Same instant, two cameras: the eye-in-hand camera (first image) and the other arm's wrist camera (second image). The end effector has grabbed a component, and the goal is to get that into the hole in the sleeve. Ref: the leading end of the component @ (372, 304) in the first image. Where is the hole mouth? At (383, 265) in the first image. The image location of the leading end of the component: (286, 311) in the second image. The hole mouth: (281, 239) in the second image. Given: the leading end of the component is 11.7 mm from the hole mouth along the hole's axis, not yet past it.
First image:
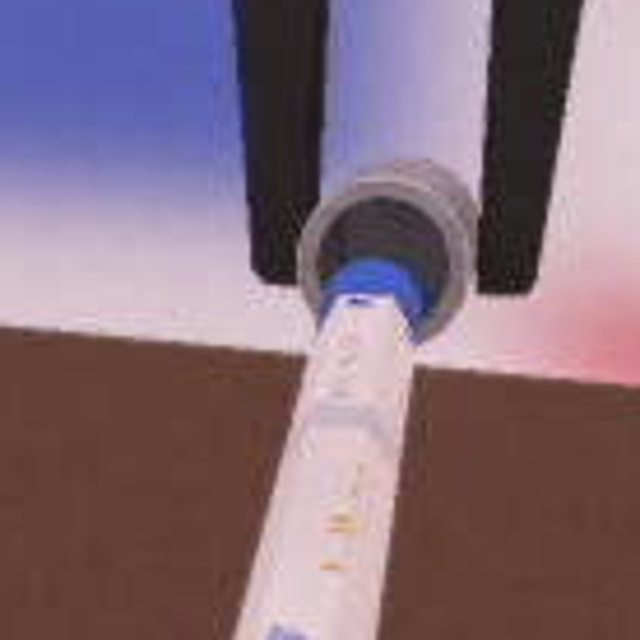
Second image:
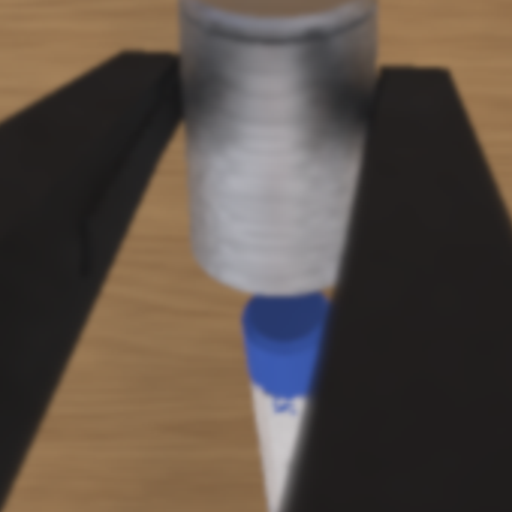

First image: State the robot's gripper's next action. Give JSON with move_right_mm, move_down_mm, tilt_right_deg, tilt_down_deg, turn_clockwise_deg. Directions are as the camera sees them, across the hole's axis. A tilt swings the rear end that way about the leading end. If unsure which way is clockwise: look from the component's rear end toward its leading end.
{"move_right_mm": 0.0, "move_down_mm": -2.4, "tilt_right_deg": -1, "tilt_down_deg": -12, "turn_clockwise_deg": 0}
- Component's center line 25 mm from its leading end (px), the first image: (353, 397)
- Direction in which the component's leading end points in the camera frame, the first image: [0.09, -0.48, 0.87]
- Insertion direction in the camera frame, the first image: [0.12, -0.29, 0.95]
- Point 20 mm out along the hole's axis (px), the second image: (283, 383)
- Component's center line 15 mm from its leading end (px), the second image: (295, 392)
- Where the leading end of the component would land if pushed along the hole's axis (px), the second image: (285, 225)
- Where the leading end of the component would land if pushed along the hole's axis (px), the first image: (382, 288)
